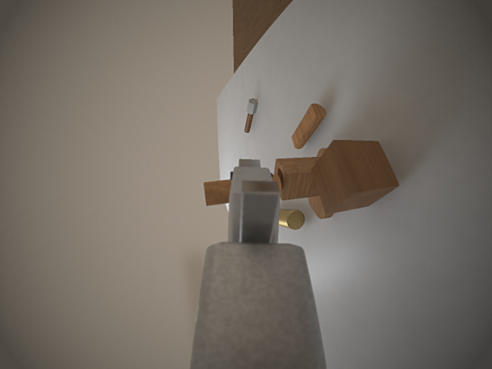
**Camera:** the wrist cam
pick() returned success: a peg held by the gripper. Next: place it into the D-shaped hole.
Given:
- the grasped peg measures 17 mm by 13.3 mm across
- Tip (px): (277, 185)
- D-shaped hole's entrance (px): (279, 179)
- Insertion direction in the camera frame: [0.98, -0.08, 0.20]
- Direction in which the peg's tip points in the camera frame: [0.98, -0.11, 0.18]
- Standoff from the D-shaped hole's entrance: 4.2 mm
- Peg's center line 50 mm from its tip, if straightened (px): (210, 191)
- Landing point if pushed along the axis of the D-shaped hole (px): (282, 184)

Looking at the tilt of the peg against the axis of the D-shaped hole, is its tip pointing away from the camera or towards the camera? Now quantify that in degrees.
Towards, 1°

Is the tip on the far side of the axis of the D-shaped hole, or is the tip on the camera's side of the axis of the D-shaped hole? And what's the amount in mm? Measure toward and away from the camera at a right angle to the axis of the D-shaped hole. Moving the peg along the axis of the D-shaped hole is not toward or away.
Can't tell exactly from this view: probably between 13.0 mm to the camera's side and 3.0 mm to the camera's side. I'd look again from closer, or from another side.
